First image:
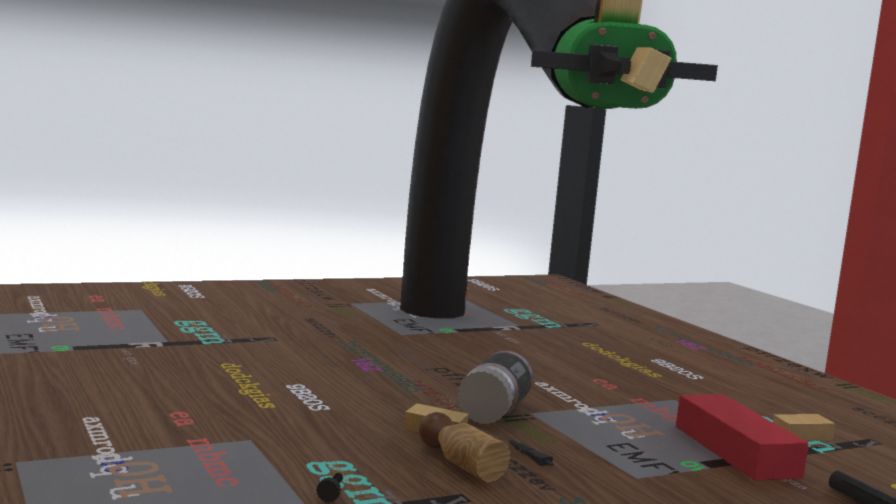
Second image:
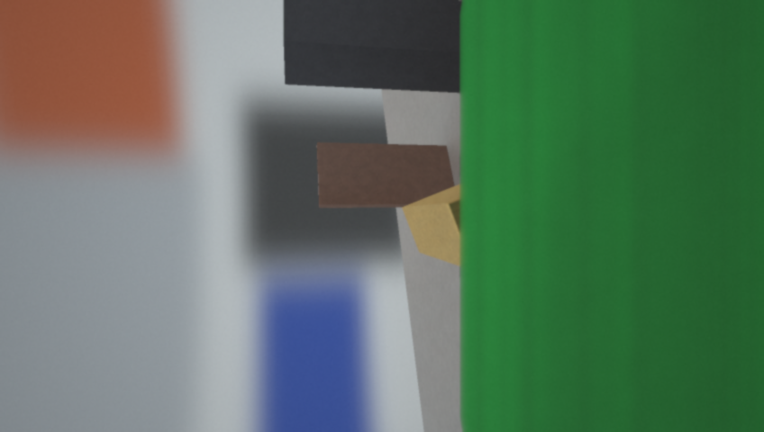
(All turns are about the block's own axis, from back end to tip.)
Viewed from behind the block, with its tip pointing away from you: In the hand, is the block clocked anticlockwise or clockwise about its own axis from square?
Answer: Anticlockwise
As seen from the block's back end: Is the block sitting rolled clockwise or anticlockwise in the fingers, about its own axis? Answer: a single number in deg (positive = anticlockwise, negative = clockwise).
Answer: 21.6
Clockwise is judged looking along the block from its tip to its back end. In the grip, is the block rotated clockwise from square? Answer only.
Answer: Yes
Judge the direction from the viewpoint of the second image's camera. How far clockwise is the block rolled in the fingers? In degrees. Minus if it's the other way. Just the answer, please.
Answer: -21.6
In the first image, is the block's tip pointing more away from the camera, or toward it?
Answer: Toward
